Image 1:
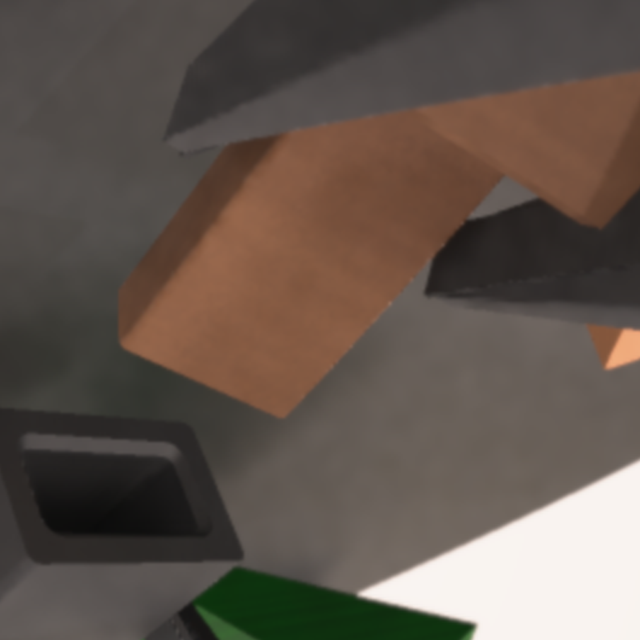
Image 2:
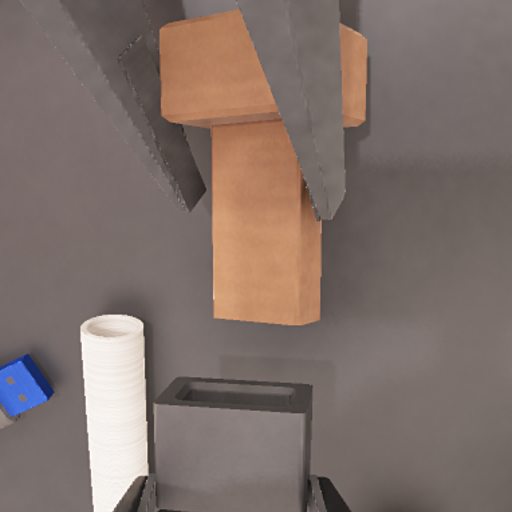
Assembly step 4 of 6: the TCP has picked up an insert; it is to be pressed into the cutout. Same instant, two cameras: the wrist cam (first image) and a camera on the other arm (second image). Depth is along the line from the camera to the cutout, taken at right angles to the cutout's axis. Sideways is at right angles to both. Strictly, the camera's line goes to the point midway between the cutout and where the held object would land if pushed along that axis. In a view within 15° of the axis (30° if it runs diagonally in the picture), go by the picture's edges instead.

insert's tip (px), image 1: (203, 353)
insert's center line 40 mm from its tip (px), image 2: (266, 89)

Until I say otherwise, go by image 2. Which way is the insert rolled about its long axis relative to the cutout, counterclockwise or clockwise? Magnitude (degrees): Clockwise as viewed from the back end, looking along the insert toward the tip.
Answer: clockwise, 24°

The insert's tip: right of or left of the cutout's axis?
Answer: right
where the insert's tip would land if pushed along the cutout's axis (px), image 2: (265, 383)
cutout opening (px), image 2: (236, 393)
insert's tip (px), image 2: (266, 318)
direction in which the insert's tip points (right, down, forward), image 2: [0.00, 0.98, 0.18]
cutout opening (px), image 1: (118, 486)

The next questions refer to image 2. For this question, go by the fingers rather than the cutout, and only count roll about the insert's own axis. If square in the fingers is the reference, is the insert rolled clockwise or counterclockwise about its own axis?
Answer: clockwise
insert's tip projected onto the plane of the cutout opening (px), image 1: (129, 429)

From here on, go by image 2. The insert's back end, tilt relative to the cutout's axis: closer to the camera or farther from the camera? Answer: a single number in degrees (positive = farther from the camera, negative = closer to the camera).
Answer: 3

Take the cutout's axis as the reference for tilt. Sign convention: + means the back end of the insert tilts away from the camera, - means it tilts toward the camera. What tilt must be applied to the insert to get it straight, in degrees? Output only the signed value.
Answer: -3
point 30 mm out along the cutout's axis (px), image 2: (237, 223)
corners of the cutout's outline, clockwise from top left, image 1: (24, 441), (176, 451), (207, 528), (52, 527)
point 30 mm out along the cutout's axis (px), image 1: (323, 284)
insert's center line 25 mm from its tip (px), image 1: (365, 156)
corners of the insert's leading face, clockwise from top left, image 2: (211, 317), (237, 312), (321, 319), (298, 326)

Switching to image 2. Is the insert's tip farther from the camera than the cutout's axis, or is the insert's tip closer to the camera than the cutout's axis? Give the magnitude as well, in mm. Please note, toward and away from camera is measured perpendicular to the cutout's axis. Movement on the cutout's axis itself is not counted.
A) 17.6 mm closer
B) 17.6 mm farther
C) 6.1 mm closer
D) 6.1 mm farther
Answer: D
